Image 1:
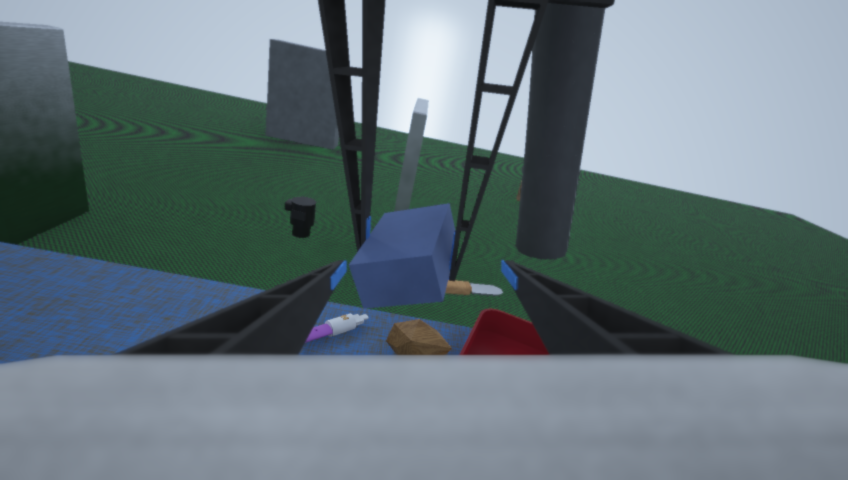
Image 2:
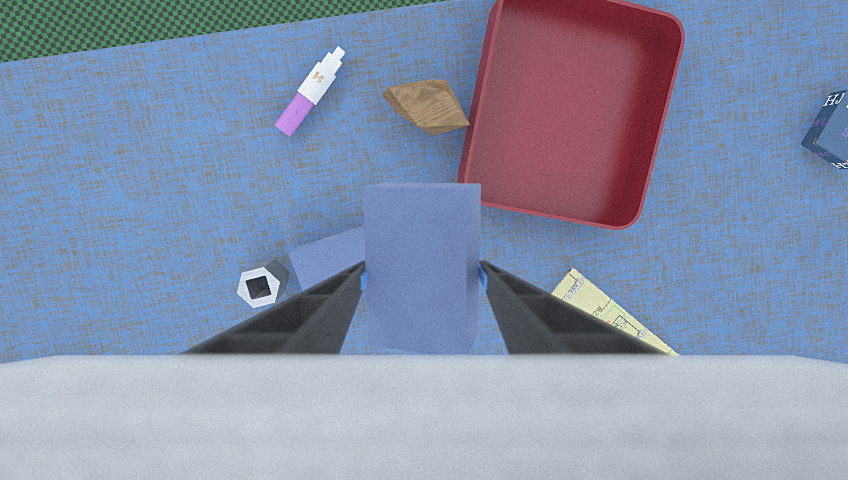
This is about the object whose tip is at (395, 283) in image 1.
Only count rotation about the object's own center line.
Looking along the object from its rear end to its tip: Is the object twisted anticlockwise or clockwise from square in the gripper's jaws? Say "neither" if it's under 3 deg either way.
Clockwise
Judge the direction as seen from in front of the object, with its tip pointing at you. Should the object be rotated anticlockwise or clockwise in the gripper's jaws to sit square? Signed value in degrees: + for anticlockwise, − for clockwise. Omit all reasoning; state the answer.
-18
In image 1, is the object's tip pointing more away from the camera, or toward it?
Toward
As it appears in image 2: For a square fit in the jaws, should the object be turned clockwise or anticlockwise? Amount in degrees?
Anticlockwise, 18 deg
